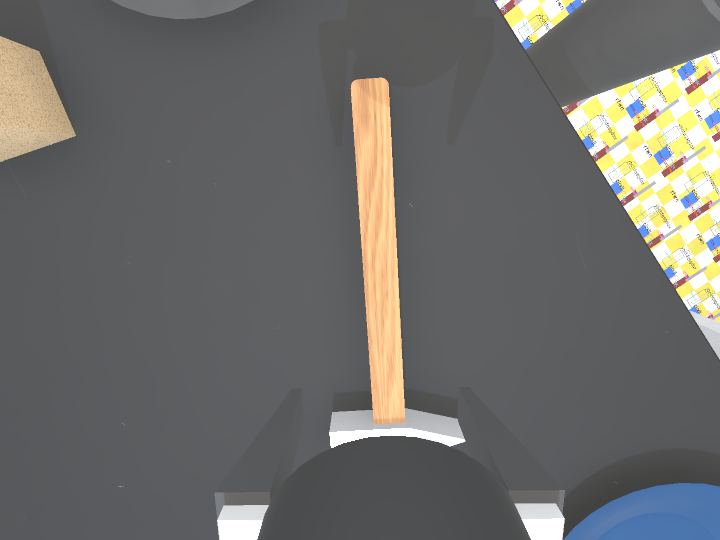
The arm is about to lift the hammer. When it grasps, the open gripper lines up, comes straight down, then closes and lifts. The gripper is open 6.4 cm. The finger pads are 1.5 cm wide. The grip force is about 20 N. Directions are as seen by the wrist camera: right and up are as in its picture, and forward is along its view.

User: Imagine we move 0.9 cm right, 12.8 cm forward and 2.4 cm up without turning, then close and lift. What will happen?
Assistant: It swings in the fingers, since they grip too far from its center of mass.

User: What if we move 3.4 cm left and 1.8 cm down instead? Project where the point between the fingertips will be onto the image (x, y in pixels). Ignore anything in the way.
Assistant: [298, 446]

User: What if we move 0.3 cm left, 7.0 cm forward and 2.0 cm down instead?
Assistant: [369, 399]

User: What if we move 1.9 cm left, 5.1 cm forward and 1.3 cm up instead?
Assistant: [340, 348]

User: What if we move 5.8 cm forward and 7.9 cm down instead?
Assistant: [375, 511]
